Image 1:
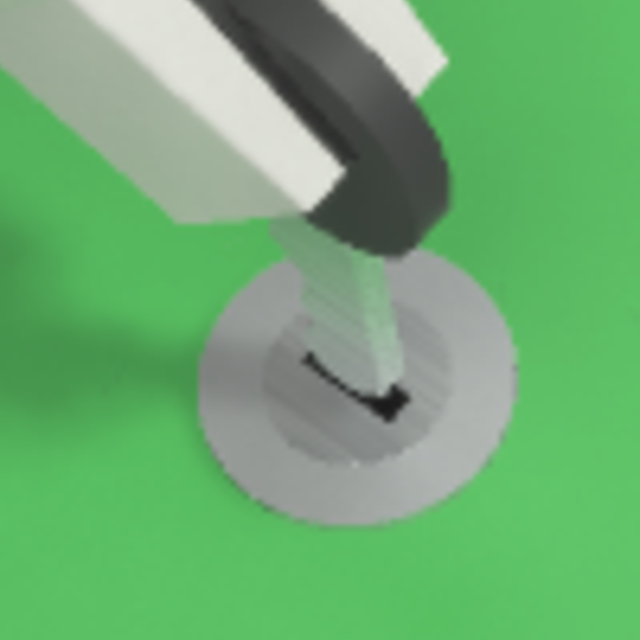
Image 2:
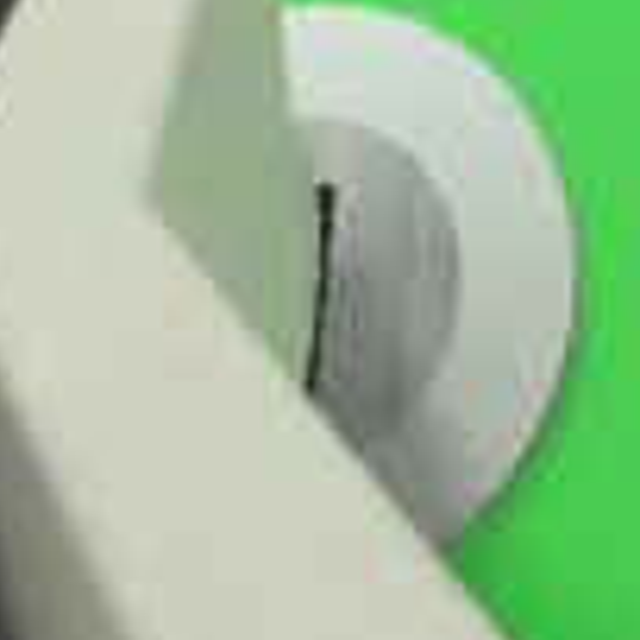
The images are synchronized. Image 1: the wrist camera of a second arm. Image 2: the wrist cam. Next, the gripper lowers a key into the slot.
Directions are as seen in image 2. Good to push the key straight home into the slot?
Yes. It's lined up and straight, so guide it straight in.
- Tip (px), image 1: [353, 369]
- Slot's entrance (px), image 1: [356, 379]
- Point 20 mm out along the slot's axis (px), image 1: [326, 254]
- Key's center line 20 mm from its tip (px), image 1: [323, 242]
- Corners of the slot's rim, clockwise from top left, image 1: [324, 334], [413, 397], [389, 424], [300, 361]
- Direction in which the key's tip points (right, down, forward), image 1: [0.01, 0.44, 0.90]
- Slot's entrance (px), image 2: [293, 291]
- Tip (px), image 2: [287, 284]
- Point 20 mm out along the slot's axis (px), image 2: [184, 196]
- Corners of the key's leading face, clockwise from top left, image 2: [260, 252], [321, 252], [314, 317], [252, 317]
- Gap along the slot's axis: 2 mm
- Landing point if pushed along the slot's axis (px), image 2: [295, 291]
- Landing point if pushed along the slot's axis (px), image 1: [356, 380]
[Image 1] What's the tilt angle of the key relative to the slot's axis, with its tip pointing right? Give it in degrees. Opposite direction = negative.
0
